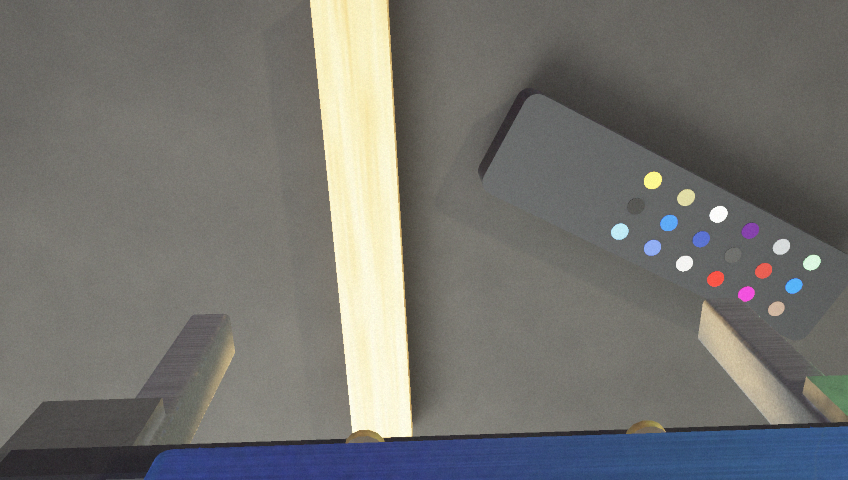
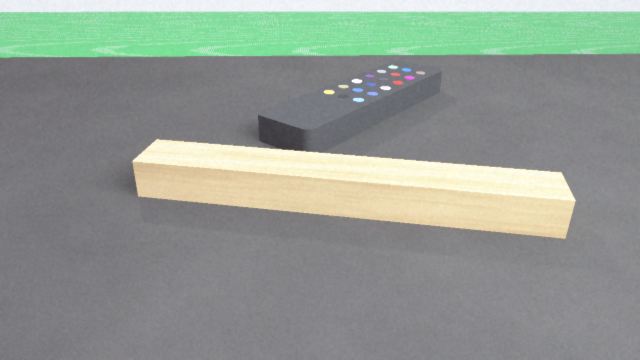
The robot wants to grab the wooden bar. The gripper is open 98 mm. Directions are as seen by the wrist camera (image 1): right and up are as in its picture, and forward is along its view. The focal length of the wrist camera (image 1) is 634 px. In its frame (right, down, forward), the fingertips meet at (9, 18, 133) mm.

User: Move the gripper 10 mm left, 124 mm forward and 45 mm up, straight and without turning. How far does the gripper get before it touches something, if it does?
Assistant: About 123 mm

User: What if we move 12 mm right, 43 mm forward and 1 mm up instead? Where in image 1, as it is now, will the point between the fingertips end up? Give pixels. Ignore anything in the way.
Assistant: (501, 300)

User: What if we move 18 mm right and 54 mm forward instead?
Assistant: (514, 301)
